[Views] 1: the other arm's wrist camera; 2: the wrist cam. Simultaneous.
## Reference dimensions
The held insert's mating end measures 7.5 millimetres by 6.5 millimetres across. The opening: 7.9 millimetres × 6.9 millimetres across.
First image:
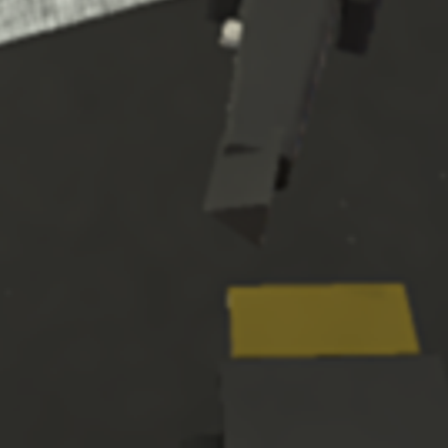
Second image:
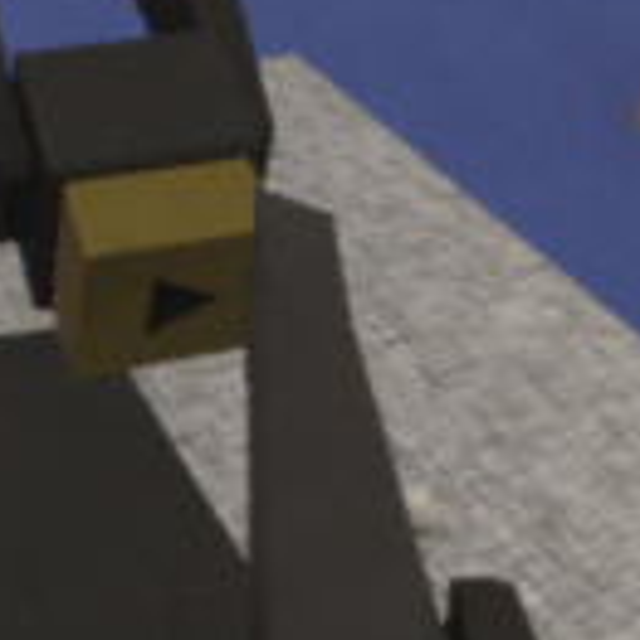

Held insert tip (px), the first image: [244, 221]
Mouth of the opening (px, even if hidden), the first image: [313, 337]
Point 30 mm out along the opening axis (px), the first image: [282, 124]
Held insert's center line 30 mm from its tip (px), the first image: [285, 24]
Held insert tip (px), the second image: [280, 214]
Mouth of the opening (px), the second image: [173, 304]
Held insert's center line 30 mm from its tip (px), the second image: [332, 571]
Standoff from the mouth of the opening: 3.2 mm
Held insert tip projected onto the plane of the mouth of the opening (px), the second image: [267, 184]
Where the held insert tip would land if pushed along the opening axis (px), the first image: [247, 248]
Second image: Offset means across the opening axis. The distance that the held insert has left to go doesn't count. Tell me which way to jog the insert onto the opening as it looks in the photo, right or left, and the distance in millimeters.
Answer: Left, 11.3 millimeters
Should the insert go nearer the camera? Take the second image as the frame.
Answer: No
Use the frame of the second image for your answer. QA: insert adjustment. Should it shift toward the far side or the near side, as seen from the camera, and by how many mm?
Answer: Far side, 10.3 mm
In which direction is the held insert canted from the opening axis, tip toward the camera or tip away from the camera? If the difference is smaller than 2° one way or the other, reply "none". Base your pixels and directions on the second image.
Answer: Away
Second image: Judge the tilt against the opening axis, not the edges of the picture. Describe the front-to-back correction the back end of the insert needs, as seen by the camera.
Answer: Leaning away from the camera
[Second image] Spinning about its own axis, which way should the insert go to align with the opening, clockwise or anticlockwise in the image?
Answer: It should go clockwise.
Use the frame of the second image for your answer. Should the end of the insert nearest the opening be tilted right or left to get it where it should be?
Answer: left
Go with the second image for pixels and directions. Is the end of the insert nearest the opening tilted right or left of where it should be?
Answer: right
